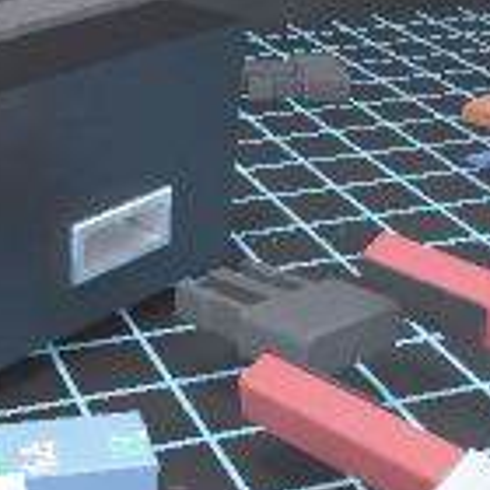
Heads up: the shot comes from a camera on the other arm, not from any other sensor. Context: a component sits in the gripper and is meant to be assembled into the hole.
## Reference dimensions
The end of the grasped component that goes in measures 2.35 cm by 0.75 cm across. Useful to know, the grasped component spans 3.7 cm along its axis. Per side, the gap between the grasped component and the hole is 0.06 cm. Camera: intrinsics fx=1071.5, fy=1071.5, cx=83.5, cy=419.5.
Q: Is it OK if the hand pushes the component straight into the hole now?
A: Not yet. Tilt the component's rear end 8 degrees further from the camera, pivoting on its leading end. Twist it 4 degrees anticlockwise, as seen from its rear end. Move the component 2.3 mm toward the top of the picture and 1.4 mm nearer to the camera. Then guide it straight in.
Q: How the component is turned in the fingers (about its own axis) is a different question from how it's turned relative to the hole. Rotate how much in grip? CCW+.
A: +22°
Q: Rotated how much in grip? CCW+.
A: -22°
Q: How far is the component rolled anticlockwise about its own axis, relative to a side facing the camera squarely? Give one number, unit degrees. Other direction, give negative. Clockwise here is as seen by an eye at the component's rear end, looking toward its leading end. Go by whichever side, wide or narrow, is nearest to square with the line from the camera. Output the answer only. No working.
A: 28
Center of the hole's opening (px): (125, 236)
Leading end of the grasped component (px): (212, 287)
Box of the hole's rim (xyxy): [84, 201, 164, 272]
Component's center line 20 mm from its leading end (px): (285, 315)
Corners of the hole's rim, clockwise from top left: (84, 235), (164, 201), (163, 236), (84, 272)
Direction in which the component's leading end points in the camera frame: [-0.61, -0.36, 0.70]
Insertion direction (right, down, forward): [-0.69, -0.41, 0.59]
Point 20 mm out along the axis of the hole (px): (194, 266)
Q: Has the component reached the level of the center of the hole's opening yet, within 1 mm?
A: No
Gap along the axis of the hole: 25.4 mm
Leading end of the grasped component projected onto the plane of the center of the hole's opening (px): (124, 247)
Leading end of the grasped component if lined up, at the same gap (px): (213, 275)
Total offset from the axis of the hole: 2.7 mm
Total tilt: 8 degrees
